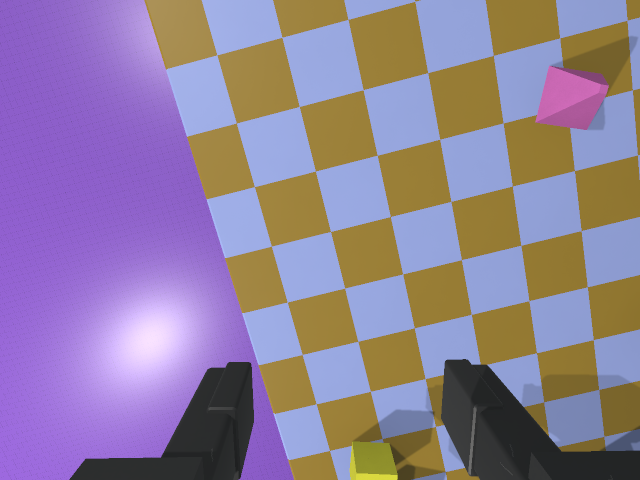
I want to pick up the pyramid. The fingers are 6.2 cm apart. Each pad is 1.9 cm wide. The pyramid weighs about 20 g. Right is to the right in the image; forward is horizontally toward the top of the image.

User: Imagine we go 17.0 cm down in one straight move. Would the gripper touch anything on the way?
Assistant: No
